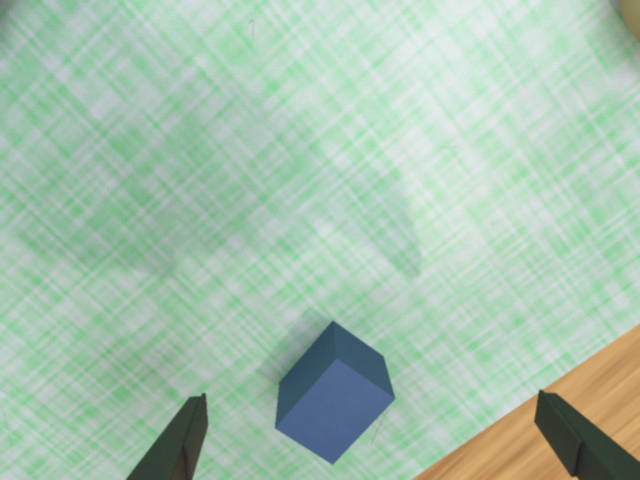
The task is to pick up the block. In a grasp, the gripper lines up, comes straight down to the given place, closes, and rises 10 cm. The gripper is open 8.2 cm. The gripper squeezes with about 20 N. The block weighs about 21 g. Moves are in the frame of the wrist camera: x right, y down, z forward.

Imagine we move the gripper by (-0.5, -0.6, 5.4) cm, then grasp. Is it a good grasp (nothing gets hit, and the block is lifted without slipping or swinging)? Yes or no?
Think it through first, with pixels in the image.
Open fingertips: (228, 340) and (457, 338)
Their height above the table: 1.1 cm
Way in: clear.
The fingers overlap it by 1.6 cm from their tips.
They meet a corner or a slope.
That's too steep for friction to hold.
Answer: No

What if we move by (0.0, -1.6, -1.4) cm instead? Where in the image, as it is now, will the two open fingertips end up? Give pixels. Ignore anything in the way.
(192, 360) and (563, 357)

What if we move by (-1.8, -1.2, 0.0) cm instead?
(132, 358) and (462, 356)

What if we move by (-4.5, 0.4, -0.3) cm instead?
(17, 429) and (357, 425)

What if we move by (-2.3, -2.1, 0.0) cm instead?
(112, 326) and (442, 323)
